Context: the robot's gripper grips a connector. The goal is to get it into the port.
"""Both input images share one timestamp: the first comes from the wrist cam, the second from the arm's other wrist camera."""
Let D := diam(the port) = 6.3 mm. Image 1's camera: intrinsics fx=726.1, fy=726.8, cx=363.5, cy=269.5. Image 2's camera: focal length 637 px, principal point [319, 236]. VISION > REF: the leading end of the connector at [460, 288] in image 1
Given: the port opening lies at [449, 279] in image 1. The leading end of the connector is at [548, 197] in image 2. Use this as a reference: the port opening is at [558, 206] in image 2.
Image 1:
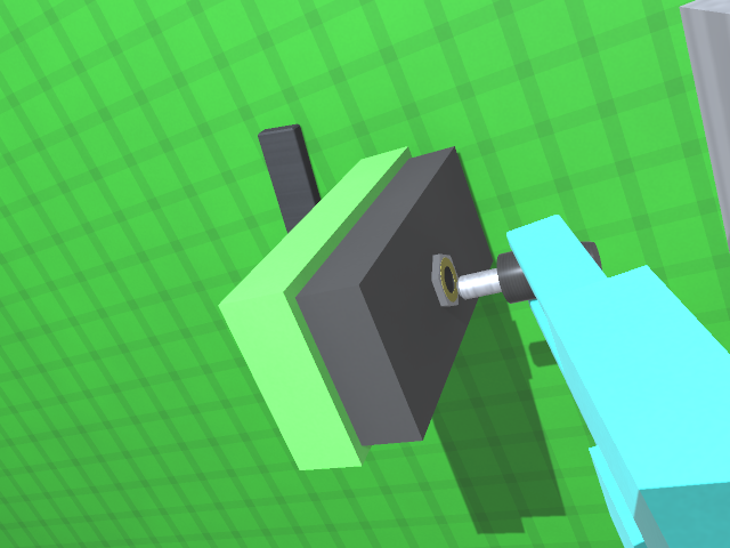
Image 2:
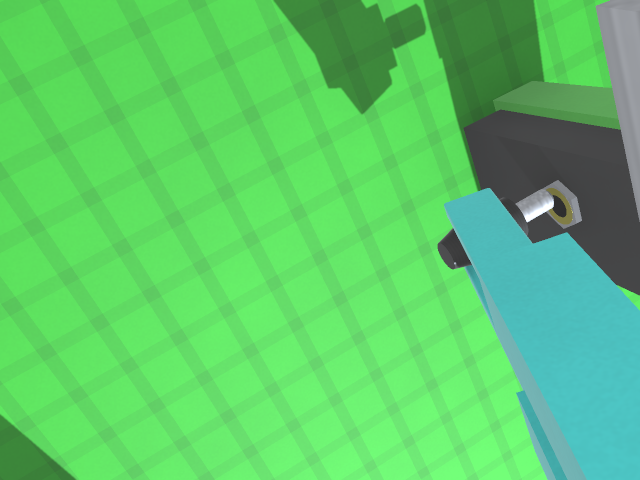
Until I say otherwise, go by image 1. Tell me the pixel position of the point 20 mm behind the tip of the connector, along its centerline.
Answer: [545, 270]
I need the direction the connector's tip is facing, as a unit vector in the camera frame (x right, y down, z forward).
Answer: [-0.87, 0.21, 0.45]
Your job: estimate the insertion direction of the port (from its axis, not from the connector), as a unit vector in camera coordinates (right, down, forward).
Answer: [-0.88, 0.18, 0.44]
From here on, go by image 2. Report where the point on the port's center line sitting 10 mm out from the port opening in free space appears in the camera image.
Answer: [525, 223]
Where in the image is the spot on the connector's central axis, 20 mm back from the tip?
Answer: [483, 234]
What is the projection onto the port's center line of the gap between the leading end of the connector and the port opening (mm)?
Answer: 1.4
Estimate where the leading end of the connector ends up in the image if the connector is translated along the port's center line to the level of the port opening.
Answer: [553, 194]
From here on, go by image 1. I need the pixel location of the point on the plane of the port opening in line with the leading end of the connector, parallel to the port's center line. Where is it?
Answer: [454, 289]
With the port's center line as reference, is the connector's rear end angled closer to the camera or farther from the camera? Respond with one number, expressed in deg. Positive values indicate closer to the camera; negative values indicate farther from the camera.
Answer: +0.9
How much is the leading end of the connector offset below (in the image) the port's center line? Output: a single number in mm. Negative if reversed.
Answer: +2.4
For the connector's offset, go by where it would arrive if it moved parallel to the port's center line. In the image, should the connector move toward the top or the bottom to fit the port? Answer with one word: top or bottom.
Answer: top
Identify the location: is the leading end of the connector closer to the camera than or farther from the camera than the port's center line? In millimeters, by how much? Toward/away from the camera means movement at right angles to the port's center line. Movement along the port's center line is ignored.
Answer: 2.1 mm farther
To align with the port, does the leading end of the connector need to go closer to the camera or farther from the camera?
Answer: closer
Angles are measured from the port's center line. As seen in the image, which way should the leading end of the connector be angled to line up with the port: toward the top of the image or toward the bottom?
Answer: top
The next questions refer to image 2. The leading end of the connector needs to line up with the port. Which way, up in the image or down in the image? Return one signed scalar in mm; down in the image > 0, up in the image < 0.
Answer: +3.1
